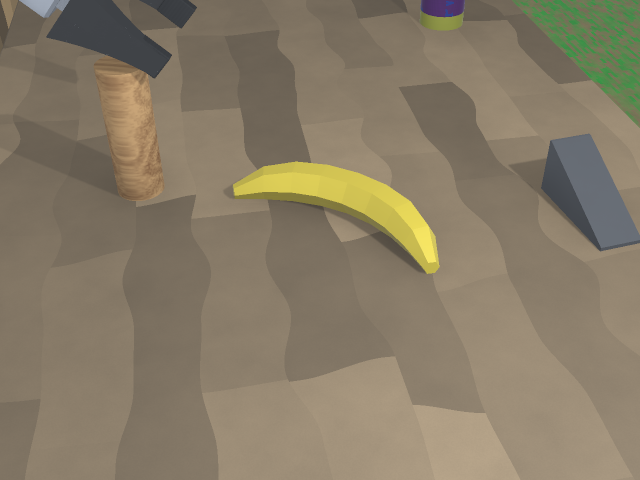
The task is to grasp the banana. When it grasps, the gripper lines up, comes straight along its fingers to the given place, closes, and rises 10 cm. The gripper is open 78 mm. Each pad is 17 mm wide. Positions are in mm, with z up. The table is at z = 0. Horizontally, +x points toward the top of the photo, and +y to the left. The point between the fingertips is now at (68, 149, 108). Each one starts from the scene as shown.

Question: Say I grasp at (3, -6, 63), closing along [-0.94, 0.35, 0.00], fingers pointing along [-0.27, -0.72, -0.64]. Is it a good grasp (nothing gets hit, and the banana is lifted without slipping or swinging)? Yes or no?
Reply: No

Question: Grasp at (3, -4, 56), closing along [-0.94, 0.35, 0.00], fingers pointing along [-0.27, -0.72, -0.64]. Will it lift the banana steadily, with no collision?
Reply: No.

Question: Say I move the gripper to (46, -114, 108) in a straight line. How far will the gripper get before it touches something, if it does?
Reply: All the way

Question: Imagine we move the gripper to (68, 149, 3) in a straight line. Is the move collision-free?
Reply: No

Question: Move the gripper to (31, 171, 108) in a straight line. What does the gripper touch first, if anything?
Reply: Nothing
